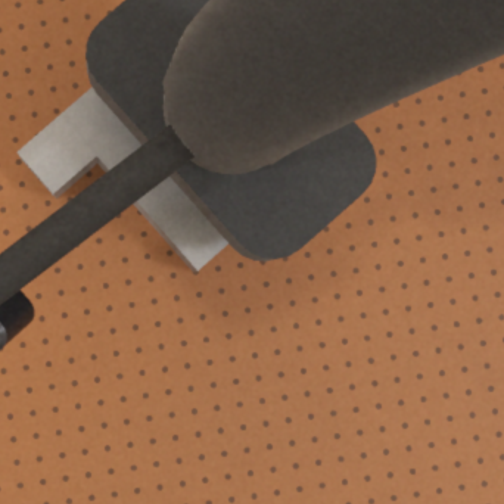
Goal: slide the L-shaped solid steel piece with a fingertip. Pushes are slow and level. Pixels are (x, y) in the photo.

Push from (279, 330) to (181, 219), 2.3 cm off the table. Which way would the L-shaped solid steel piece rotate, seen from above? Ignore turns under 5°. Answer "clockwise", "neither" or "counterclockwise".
neither
